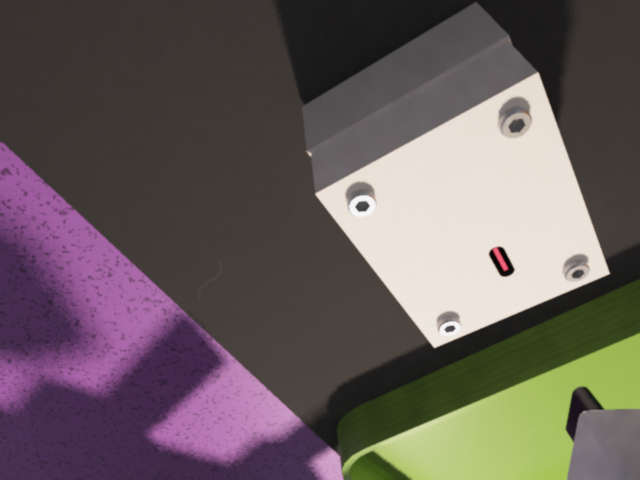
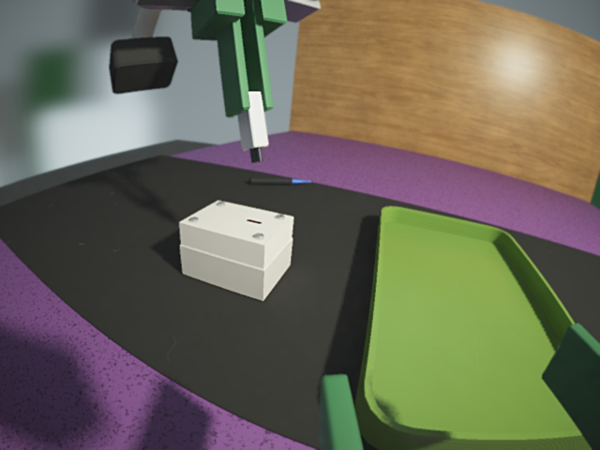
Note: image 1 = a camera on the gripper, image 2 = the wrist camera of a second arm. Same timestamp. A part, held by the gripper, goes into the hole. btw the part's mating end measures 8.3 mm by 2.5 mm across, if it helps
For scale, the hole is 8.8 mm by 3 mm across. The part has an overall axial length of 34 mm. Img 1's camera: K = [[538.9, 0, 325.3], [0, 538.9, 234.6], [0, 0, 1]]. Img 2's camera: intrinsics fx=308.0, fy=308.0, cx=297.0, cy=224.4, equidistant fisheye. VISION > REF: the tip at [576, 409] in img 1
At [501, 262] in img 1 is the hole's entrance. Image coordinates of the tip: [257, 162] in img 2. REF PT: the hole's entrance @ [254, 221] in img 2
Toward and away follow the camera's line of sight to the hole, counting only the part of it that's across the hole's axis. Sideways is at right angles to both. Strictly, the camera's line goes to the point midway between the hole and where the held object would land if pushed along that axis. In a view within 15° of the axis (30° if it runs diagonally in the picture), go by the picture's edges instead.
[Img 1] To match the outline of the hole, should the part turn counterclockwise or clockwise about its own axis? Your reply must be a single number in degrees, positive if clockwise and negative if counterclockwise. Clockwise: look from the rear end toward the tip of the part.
-31
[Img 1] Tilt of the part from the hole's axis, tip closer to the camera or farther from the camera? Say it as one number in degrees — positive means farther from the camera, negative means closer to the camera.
17
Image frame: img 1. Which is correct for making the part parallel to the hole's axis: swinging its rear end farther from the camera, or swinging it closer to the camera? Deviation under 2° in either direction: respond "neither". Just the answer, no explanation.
Farther
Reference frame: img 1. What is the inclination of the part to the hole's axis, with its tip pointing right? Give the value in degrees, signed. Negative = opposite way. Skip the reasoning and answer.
-7
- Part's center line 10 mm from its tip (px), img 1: [614, 463]
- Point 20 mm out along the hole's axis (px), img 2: [255, 184]
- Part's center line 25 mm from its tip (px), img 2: [250, 112]
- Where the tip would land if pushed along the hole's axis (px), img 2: [254, 221]
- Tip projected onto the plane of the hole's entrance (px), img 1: [503, 261]
